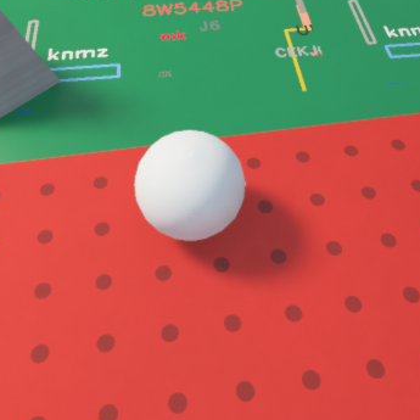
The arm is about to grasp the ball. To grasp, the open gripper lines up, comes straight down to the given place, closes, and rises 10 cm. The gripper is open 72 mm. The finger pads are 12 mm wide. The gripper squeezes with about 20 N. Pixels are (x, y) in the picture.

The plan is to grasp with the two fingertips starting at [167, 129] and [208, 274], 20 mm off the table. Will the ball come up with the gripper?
Yes
